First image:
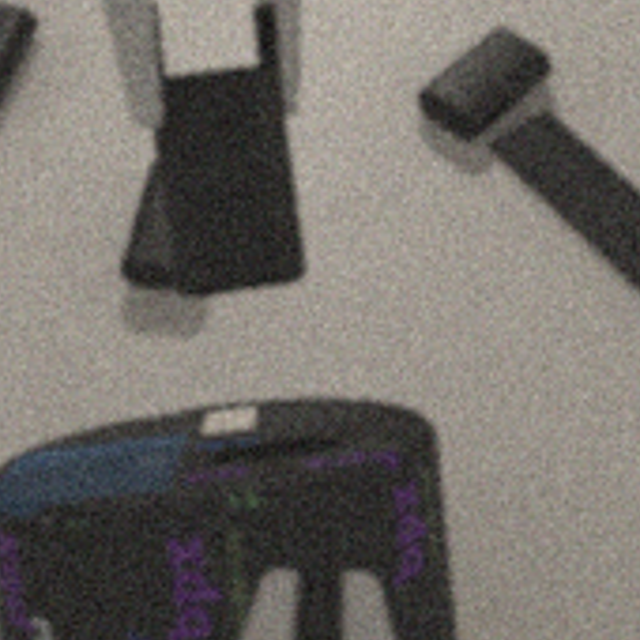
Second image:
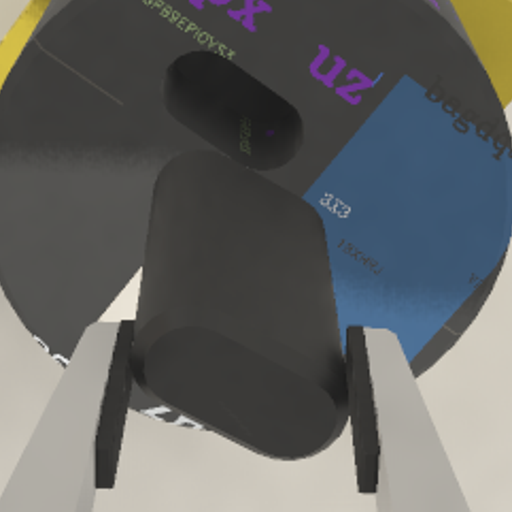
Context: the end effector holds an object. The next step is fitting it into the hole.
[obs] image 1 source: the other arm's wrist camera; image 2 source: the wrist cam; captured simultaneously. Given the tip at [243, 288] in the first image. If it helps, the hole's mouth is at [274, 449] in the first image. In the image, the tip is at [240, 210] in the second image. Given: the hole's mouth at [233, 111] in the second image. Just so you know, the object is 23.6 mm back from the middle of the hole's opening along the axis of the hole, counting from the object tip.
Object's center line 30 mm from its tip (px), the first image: [213, 80]
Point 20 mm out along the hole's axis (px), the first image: [259, 312]
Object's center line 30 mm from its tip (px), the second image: [241, 384]
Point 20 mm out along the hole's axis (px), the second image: [228, 182]
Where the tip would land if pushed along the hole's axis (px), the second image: [243, 122]
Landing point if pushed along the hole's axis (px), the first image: [260, 450]

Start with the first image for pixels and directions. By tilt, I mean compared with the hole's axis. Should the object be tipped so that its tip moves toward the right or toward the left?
Its tip should move toward the left.

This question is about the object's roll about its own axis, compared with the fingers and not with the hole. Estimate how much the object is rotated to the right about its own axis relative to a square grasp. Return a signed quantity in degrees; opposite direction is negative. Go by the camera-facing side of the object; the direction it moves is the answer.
-30

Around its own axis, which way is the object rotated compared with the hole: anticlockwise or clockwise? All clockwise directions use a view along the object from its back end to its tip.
Anticlockwise

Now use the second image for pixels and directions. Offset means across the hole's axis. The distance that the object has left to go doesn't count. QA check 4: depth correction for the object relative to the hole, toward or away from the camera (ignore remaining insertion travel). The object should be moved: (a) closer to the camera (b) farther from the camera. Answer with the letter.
a

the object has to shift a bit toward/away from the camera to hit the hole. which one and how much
toward, 1 mm
